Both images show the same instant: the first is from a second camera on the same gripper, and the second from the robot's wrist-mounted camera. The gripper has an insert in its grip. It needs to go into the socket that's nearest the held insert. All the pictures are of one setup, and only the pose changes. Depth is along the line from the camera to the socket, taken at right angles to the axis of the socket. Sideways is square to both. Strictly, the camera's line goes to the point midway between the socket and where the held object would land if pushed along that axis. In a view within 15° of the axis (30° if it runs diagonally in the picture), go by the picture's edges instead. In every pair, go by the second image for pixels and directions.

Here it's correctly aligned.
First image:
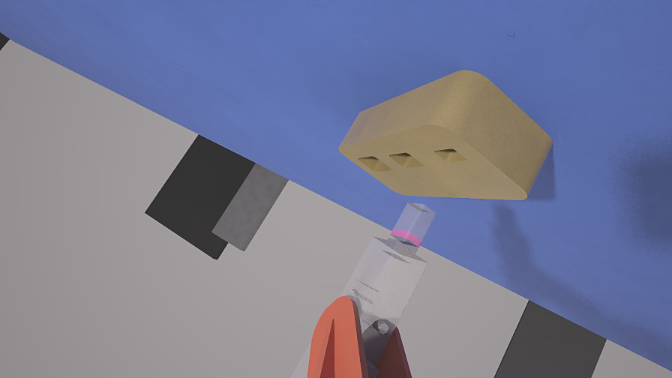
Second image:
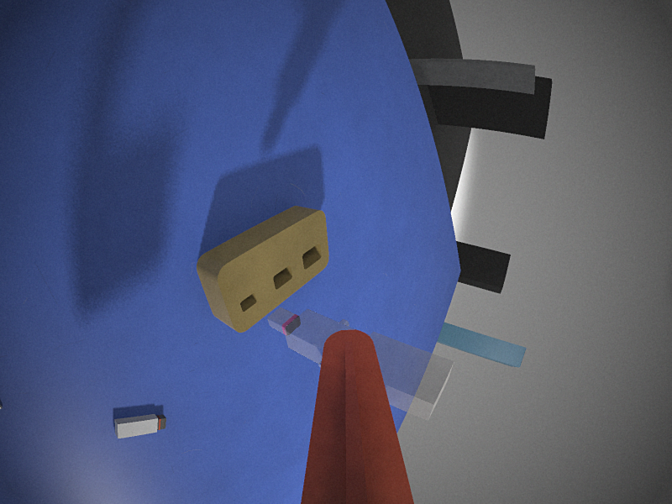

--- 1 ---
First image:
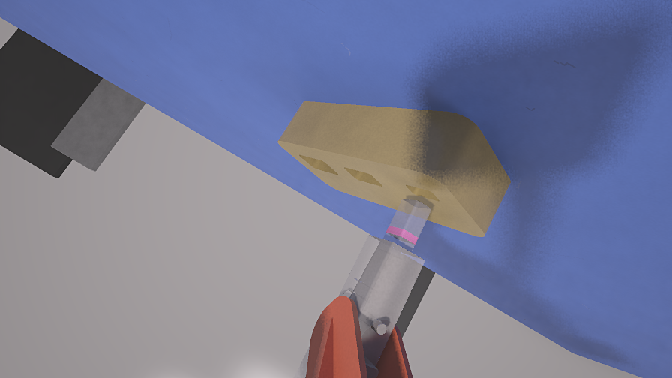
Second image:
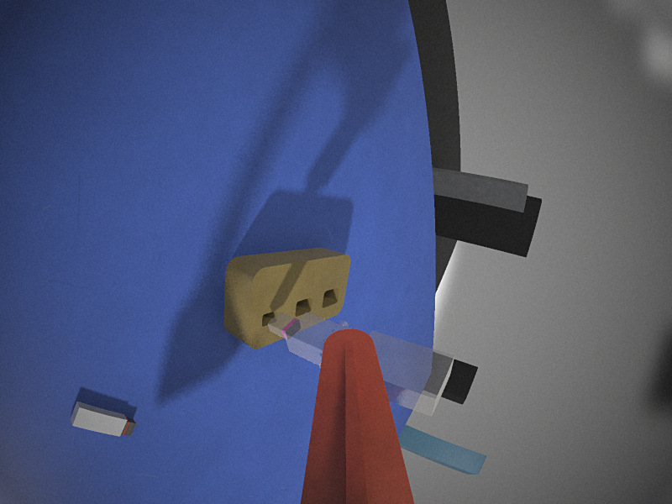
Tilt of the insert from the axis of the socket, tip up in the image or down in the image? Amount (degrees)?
3° down
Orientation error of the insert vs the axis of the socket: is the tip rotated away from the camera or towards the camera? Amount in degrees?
2° away
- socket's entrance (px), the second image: (269, 318)
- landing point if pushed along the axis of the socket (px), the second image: (269, 318)

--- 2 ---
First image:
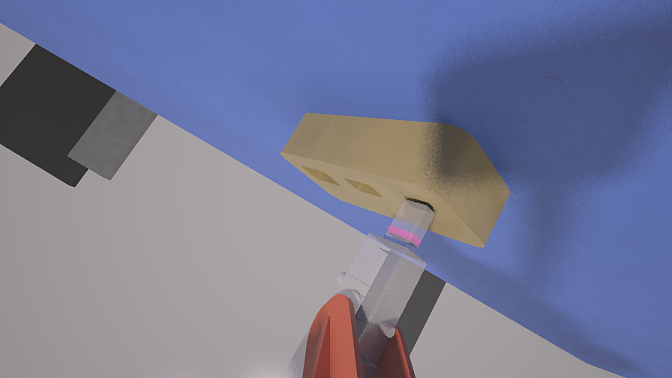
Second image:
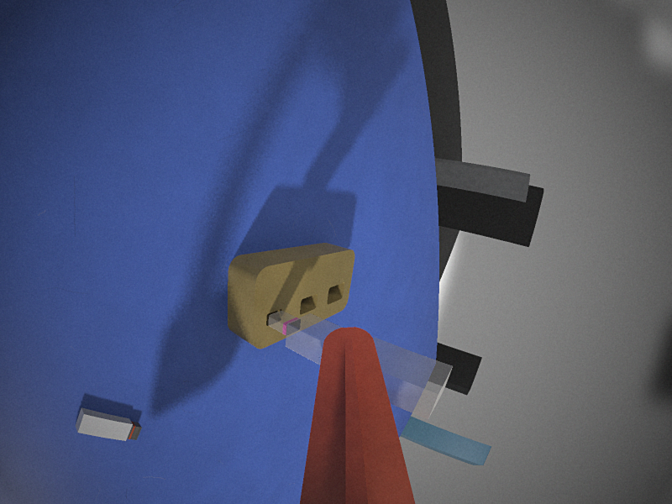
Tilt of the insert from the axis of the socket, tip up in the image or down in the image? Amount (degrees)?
0°
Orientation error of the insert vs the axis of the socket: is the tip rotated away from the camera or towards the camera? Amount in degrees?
0°
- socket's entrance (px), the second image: (274, 317)
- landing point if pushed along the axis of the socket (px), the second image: (274, 317)

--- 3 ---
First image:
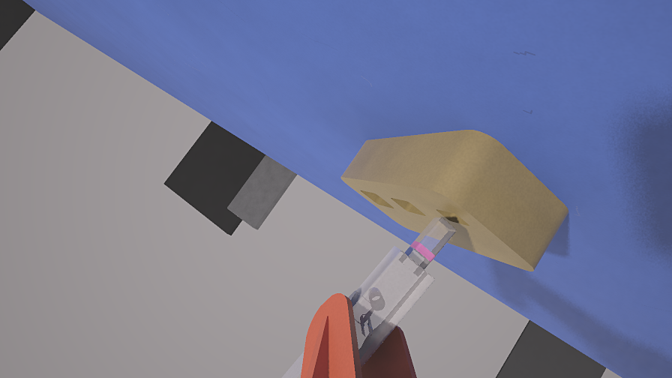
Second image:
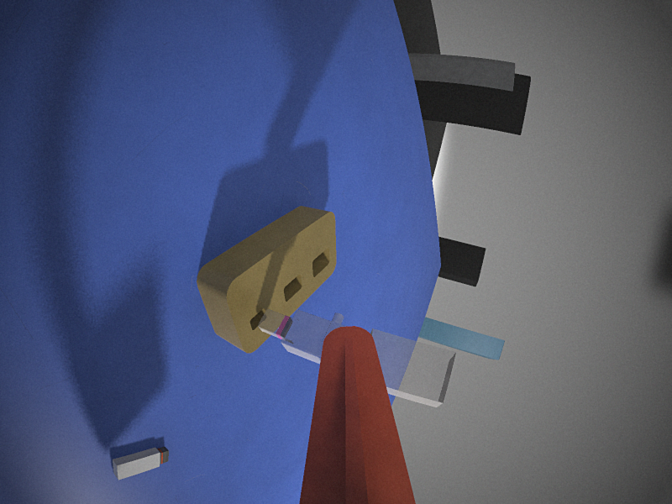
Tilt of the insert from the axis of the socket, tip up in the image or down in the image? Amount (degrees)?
3° down
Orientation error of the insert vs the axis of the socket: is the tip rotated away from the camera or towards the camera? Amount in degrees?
7° towards
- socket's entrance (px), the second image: (258, 319)
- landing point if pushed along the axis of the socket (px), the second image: (260, 317)
